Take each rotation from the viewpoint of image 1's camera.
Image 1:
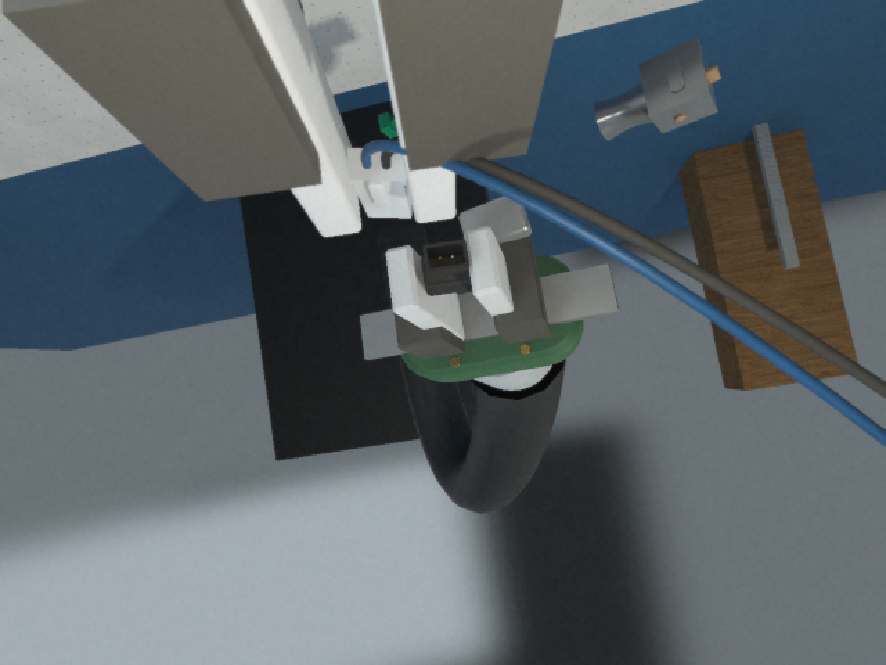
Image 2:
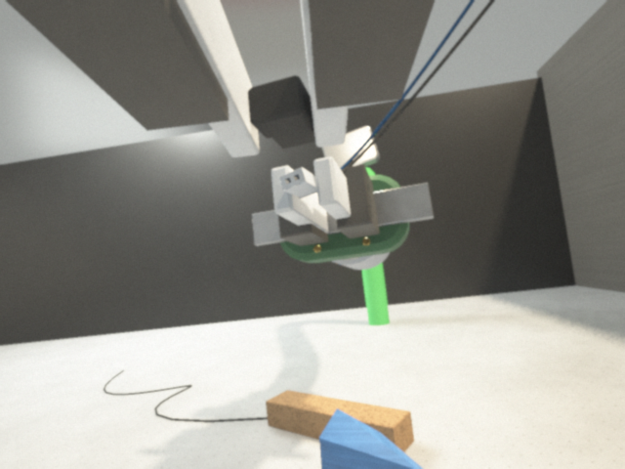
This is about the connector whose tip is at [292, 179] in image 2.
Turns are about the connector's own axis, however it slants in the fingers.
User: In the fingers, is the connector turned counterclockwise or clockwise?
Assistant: clockwise
